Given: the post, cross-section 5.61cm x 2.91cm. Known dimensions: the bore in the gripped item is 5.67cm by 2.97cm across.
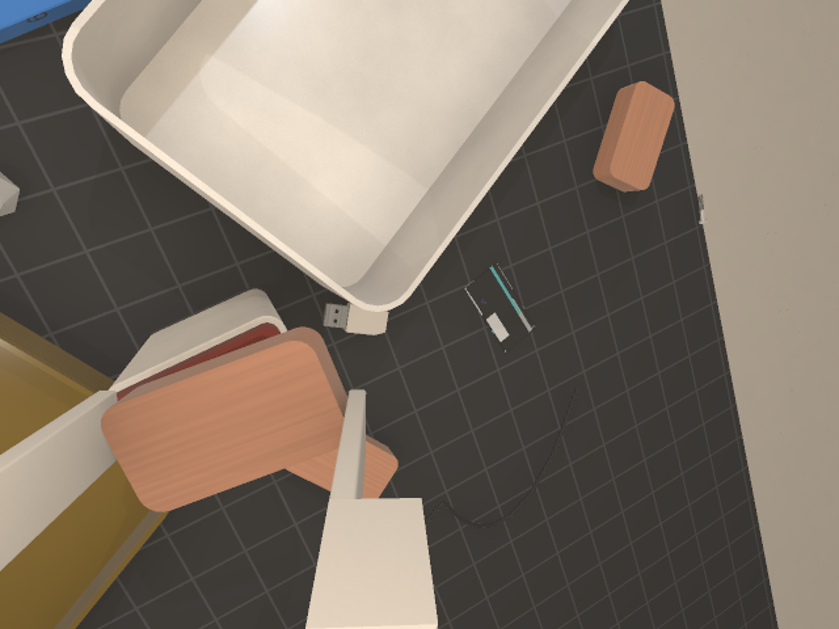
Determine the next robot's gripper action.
Swing the gripped item's back end 16° right and 4° closer to the camera, pivoting on its leading end. Turn it 3° counterclockwise, as seen from its back end. Shift the gripped item 8.2 mm left and 3.1 mm farther from the camera. Then guide it straight on.
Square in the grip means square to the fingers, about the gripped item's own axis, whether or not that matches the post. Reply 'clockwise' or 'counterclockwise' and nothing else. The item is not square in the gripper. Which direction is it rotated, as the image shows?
counterclockwise
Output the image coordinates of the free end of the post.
x=213, y=401
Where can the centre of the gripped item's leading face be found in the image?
x=242, y=406
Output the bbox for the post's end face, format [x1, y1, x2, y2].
[99, 322, 313, 483]
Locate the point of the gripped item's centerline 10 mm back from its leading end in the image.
x=232, y=419
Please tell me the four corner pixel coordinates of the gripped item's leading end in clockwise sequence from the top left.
x=122, y=392, x=315, y=320, x=357, y=419, x=172, y=487
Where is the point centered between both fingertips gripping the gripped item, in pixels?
x=237, y=421
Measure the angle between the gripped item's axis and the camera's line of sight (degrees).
26
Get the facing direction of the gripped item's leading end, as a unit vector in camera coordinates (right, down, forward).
[-0.07, -0.21, 0.98]
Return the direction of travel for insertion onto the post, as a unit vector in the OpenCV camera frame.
[-0.34, -0.15, 0.93]
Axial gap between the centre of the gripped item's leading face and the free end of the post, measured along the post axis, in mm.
15.5 mm
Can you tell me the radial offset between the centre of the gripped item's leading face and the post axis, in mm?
8.8
